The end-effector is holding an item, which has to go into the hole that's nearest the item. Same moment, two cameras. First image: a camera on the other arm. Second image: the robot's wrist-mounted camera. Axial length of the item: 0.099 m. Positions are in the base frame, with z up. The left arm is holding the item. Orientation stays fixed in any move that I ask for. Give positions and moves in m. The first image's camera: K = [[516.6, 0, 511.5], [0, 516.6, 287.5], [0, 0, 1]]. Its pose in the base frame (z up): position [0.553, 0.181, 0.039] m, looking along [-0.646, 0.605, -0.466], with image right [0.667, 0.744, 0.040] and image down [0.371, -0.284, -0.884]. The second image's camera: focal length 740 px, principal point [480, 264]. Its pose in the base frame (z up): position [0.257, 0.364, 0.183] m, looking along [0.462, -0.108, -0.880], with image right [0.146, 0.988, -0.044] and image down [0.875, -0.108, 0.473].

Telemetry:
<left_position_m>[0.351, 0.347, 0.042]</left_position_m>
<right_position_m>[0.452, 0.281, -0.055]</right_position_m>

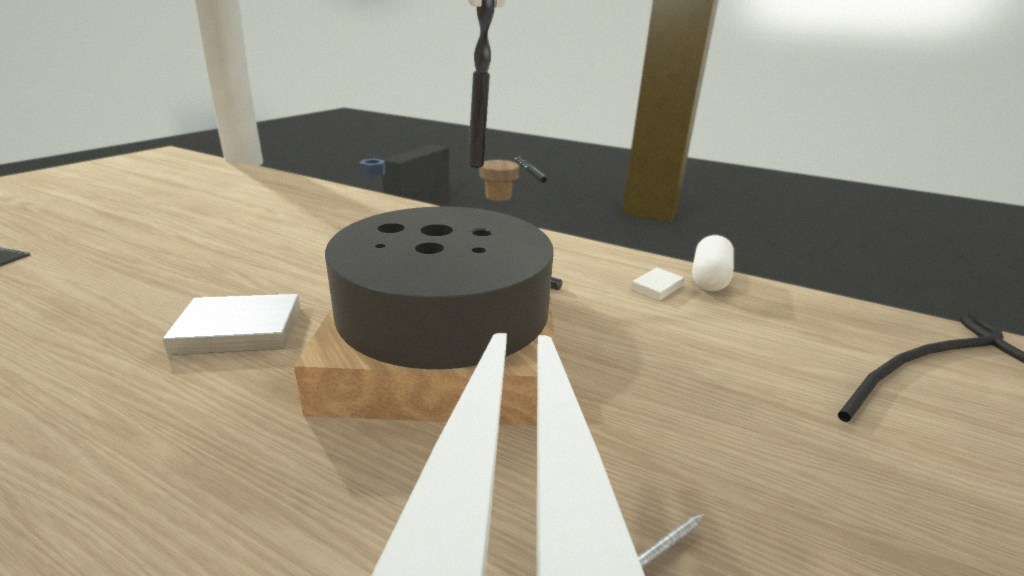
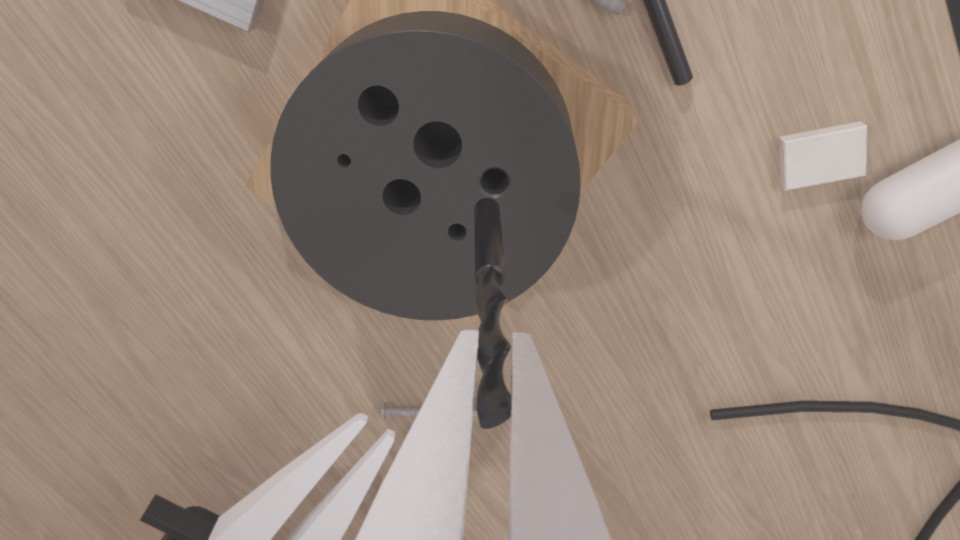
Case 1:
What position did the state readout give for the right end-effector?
[0.452, 0.281, -0.055]

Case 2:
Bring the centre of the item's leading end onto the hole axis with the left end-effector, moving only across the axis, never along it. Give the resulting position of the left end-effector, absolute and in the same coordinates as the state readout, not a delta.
[0.356, 0.348, 0.042]
